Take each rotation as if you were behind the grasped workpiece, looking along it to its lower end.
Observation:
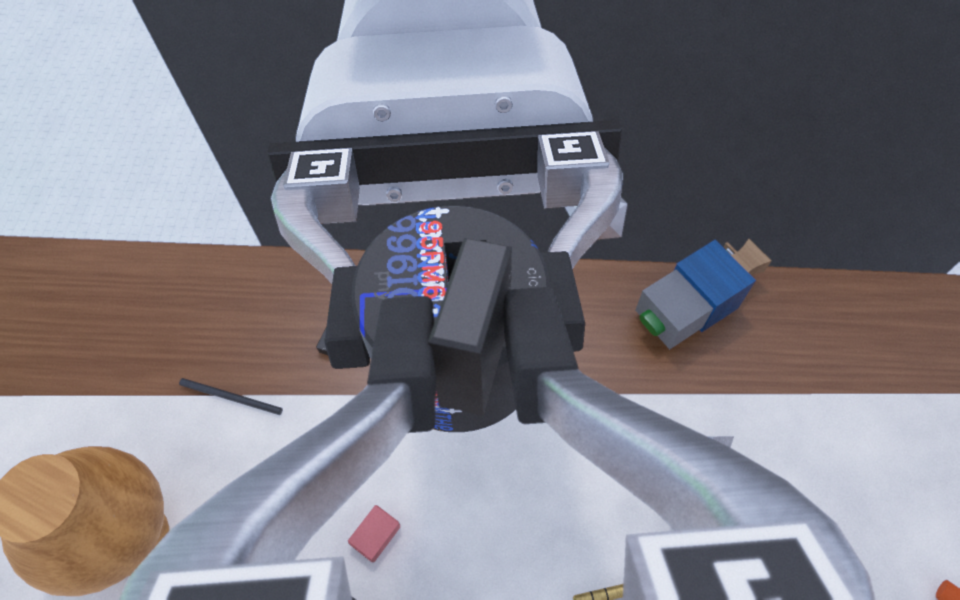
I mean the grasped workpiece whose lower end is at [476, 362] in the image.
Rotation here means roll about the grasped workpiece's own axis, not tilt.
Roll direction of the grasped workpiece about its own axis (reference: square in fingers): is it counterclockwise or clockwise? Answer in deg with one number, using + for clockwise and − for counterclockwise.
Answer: +18

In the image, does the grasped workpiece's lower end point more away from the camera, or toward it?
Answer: Away

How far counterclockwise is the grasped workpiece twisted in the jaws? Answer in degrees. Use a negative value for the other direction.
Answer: -18
